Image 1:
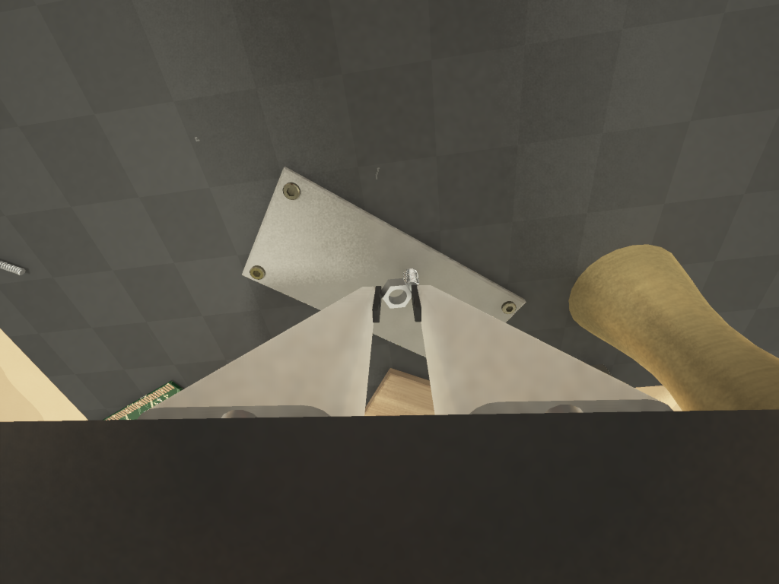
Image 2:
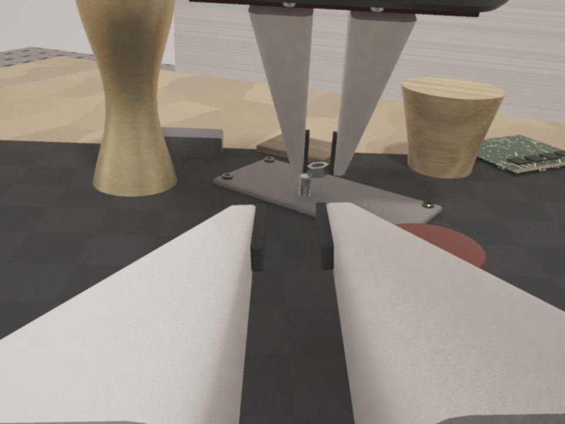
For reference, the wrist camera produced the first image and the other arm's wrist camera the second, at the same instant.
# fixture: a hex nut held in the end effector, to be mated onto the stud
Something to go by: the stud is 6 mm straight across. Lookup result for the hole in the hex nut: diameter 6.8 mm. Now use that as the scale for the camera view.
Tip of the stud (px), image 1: (411, 288)
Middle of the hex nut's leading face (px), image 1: (395, 289)
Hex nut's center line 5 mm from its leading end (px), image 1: (397, 296)
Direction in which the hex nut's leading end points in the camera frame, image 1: [-0.17, -0.54, 0.82]
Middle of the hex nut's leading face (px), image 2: (318, 174)
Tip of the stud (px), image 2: (306, 175)
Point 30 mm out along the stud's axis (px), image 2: (310, 116)
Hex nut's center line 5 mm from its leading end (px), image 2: (317, 165)
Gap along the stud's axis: 1.1 mm
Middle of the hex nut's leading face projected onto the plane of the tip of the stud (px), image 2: (318, 177)
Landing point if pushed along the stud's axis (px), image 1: (395, 287)
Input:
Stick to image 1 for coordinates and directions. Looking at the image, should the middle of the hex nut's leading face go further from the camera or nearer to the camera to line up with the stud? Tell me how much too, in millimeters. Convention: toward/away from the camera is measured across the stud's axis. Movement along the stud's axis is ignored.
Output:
0.6 mm further
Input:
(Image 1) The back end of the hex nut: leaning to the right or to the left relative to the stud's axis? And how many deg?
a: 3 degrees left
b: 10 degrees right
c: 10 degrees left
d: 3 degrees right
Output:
b
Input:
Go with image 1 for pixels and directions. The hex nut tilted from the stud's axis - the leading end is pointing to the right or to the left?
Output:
Left
